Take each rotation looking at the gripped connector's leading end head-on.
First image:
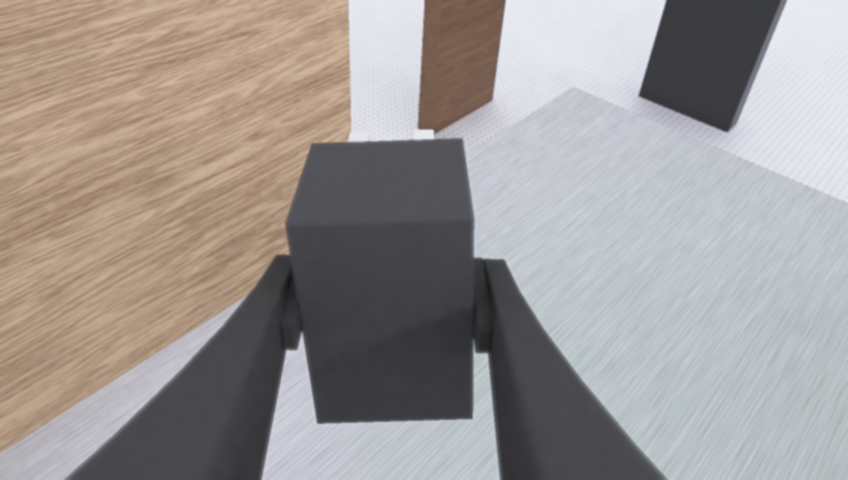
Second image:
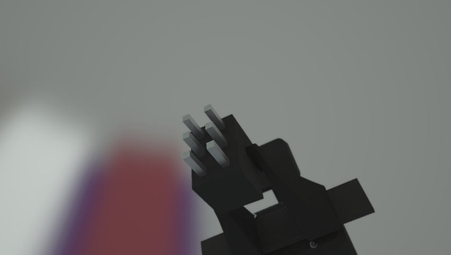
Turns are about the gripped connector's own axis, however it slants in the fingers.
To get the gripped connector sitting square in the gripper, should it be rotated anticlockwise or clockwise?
anticlockwise

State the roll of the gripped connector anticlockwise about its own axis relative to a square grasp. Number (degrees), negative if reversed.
-4

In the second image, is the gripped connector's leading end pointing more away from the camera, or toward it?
toward
